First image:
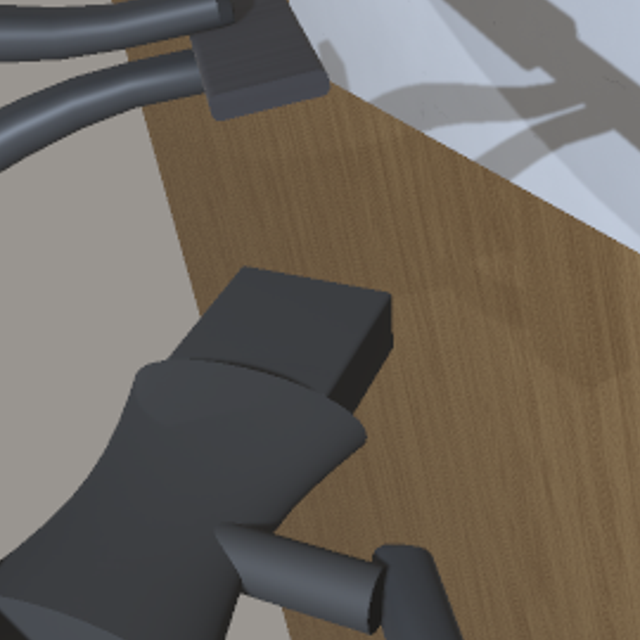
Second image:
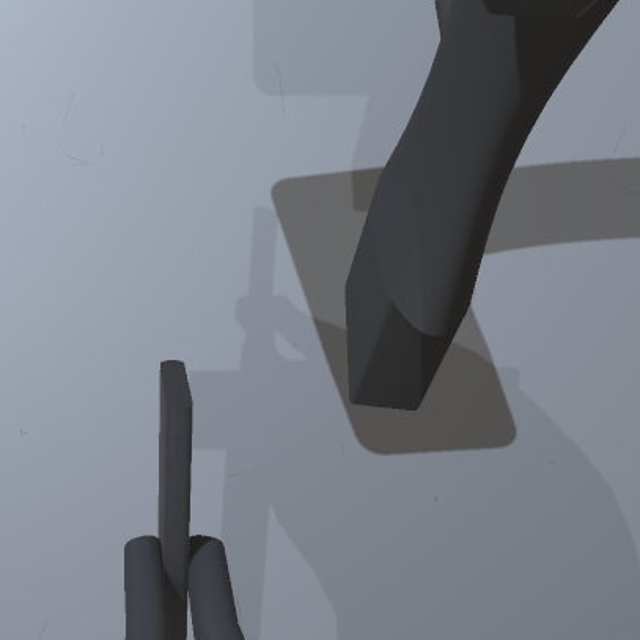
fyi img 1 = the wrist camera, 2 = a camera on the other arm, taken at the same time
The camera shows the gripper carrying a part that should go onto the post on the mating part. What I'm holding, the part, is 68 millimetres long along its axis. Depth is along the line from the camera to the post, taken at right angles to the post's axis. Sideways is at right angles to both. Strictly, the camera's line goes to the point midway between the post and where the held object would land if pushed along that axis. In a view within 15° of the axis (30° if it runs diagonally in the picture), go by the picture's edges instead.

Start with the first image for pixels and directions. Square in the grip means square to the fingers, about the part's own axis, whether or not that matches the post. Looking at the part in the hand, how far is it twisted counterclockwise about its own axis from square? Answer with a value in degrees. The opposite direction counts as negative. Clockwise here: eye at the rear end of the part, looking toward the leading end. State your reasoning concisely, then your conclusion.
Across its leading end, its midline runs from (244, 292) to (393, 321)
Square in the fingers, that would run from (244, 283) to (392, 330)
So it's rolled about 8° counterclockwise
Final answer: 8

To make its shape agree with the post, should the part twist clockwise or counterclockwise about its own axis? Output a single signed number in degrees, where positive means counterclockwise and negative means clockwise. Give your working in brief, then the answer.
Across its leading end, its midline runs from (244, 292) to (393, 321)
Matched to the post, that would run from (245, 301) to (392, 311)
So it's rolled about 9° clockwise
Final answer: 9

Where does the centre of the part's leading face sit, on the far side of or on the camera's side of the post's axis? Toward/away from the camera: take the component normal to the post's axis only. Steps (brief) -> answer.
The first image: leading end at (316, 306), post at (269, 95)
The second image: leading end at (379, 345), post at (175, 382)
Let g be the gap along the axis, d the offset away from the first image's camera, and s the offset to the right in the first image
s ≈ -4.1 mm
In the first image it looks 29.6 mm out along the axis: 0.37 g + 0.93 d + 0.03 s = 29.6
In the second image it looks 6.4 mm out along the axis: 0.9 g + 0.09 d + 0.42 s = 6.4
Solving: g = 6.1 mm, d = 29.5 mm
Final answer: far side

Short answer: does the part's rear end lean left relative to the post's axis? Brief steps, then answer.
Leading end at (316, 306)
50 mm back along its center line: (150, 541)
If it were straight, that would be at (398, 538)
The difference has a component of 238.3 px left
At about 9.22 px/mm, that's 238.3 / 9.22 = 25.8 mm
Its rear end leans asin(25.8 / 50) = 31° that way, so its leading end points right
Final answer: yes
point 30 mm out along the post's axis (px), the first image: (306, 185)
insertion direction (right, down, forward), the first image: [0.00, -0.41, 0.91]
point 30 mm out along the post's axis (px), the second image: (179, 187)
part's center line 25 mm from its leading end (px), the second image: (424, 230)
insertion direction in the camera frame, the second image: [0.01, 0.94, 0.34]
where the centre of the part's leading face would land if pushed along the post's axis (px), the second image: (375, 381)
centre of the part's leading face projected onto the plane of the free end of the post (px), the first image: (309, 286)

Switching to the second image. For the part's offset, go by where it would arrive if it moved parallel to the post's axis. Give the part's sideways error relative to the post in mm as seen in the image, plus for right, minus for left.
+29.3 mm

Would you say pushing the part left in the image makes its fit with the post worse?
No
